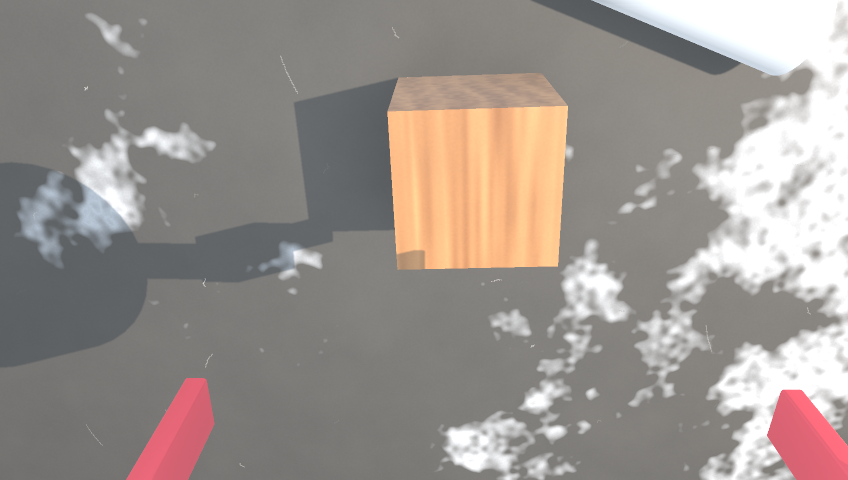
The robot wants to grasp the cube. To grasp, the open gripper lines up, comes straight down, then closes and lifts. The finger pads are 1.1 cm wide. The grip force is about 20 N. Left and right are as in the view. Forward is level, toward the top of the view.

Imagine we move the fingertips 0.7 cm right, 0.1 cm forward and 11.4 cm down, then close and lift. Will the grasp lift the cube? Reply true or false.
true

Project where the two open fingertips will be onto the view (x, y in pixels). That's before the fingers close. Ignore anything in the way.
(341, 182) and (632, 186)

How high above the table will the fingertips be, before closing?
2.8 cm
